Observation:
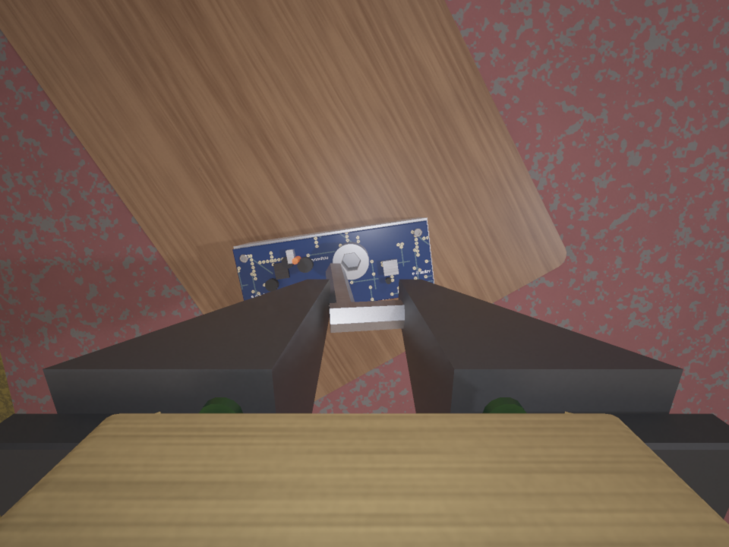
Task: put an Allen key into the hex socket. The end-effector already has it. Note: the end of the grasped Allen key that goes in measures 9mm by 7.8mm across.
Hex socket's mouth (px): (350, 262)
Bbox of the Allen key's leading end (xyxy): [327, 264, 343, 278]
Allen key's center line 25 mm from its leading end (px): (338, 288)
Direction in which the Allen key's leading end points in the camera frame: [-0.14, -0.27, 0.95]
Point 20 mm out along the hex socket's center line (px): (348, 269)
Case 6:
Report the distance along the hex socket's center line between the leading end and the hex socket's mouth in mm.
Can't tell exactly when looking along the axis: roughly 0 to 15 mm. A side view would help.
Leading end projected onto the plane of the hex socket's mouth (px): (337, 267)
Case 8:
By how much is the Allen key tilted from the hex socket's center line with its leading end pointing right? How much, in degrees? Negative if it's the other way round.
-8.4
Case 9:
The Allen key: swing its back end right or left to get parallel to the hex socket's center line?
Left
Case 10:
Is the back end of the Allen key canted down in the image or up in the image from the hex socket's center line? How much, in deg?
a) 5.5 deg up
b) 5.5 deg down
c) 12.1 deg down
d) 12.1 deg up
b
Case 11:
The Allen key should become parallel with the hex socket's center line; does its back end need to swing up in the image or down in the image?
Up
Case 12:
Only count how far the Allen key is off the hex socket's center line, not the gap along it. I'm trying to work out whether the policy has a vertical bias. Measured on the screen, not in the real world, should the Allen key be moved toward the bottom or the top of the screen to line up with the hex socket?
Top
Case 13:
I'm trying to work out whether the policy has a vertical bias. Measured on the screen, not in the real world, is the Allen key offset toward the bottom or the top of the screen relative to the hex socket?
Bottom
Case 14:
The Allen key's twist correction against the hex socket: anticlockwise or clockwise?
The twist correction is anticlockwise.
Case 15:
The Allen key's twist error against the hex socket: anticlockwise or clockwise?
The twist error is clockwise.
